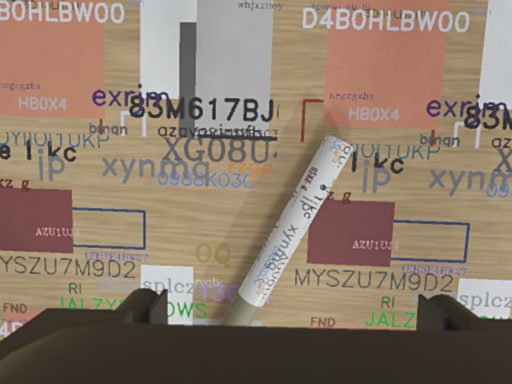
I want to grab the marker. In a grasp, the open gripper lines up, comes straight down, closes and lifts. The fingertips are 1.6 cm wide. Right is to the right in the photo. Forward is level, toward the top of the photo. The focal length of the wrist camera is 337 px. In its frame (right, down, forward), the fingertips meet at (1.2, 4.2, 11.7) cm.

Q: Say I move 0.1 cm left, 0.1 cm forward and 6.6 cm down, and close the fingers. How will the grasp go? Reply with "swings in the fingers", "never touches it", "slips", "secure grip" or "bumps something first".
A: slips
